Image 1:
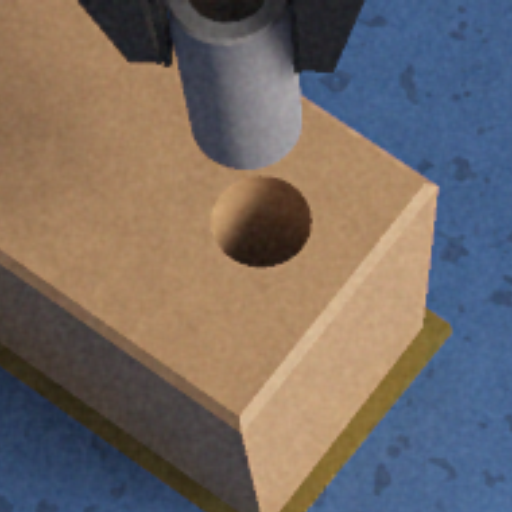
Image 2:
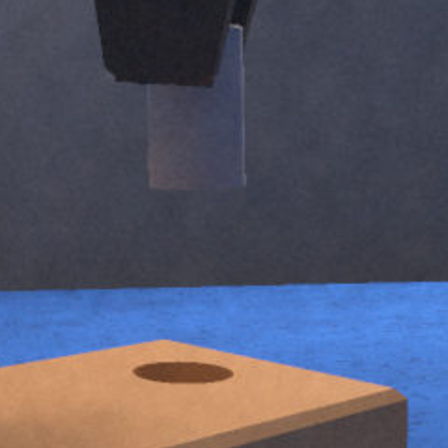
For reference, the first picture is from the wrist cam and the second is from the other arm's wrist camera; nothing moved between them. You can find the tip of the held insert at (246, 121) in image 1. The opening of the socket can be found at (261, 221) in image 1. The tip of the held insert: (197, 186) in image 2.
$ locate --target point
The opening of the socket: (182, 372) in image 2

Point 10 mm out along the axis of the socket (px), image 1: (254, 172)
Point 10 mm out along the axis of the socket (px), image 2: (185, 283)
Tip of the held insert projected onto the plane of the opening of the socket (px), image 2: (192, 372)
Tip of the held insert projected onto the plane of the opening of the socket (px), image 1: (261, 230)
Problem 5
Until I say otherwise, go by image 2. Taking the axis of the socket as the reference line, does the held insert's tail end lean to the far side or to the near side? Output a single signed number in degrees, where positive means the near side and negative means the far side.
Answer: 0.3
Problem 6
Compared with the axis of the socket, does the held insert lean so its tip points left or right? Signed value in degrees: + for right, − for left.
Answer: 2.3
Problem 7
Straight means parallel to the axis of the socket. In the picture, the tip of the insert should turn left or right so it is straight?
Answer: left
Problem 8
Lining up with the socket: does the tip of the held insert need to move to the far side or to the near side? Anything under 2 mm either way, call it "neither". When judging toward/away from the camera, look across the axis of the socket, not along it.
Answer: neither
